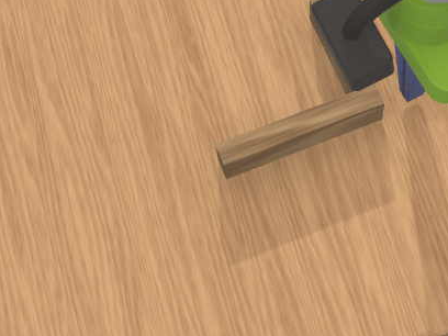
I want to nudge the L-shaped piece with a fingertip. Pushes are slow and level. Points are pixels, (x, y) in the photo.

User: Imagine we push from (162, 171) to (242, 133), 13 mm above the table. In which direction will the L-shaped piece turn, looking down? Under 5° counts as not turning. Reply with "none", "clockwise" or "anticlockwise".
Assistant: none
